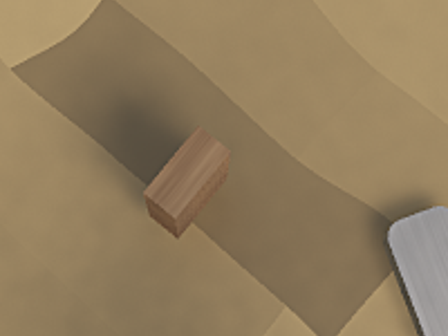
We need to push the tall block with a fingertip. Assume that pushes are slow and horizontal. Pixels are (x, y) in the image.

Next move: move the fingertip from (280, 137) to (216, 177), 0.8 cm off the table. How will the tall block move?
It slides along with almost no turn.

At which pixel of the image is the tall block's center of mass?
(187, 185)
